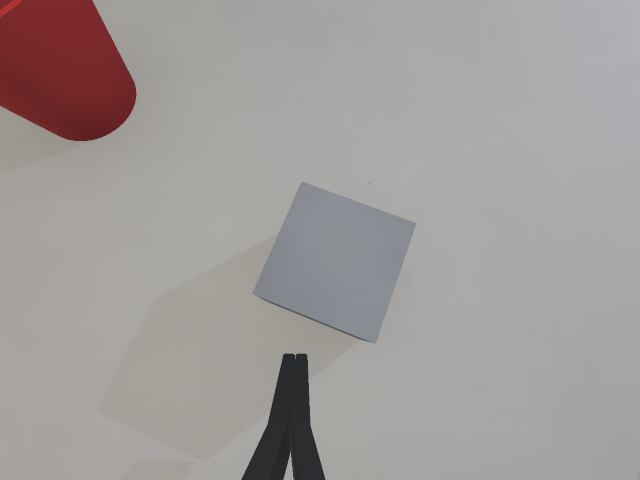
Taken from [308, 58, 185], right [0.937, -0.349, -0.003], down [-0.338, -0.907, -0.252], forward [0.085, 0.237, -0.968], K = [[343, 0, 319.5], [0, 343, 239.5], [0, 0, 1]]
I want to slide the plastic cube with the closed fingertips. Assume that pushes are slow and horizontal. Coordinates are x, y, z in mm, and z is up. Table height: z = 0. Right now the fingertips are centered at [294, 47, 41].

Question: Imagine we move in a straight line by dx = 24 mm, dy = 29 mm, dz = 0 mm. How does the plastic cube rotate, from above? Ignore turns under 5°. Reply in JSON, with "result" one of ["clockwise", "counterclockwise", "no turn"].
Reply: {"result": "no turn"}
